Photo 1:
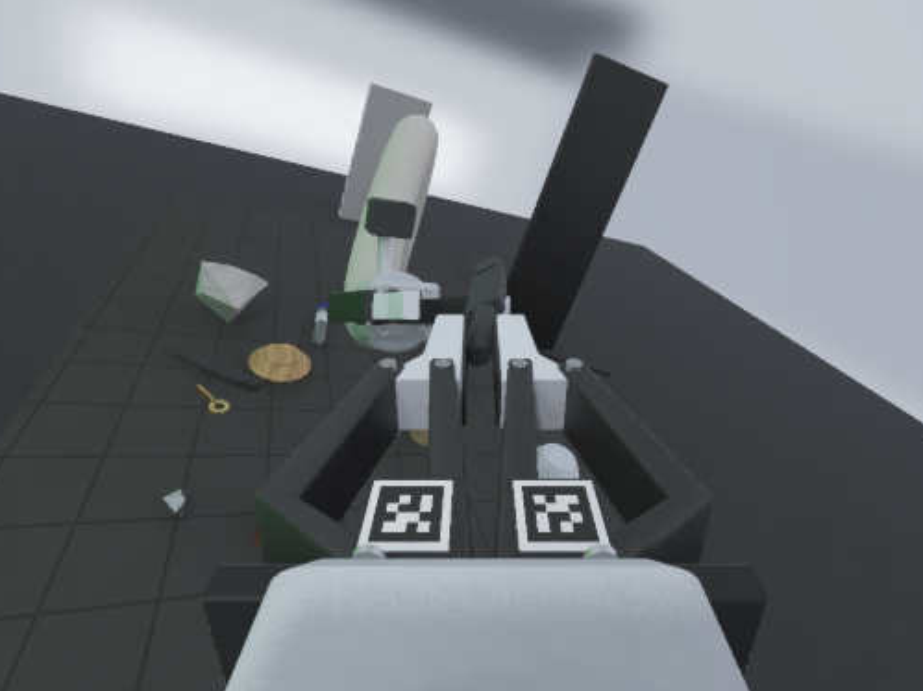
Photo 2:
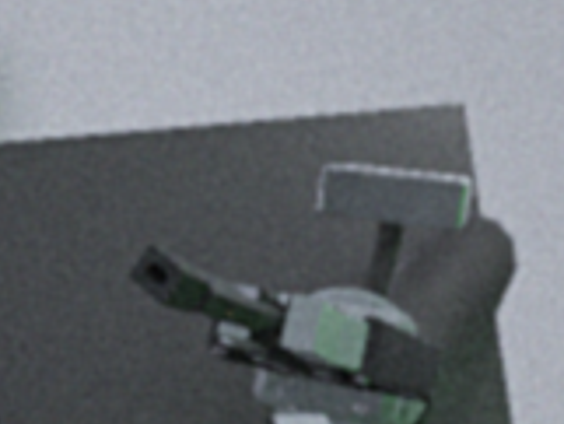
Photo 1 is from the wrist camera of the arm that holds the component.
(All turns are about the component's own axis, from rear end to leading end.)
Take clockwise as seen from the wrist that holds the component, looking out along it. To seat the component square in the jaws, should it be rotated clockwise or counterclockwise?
clockwise
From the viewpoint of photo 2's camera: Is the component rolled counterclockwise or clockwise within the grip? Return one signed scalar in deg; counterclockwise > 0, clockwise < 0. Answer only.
-27.6
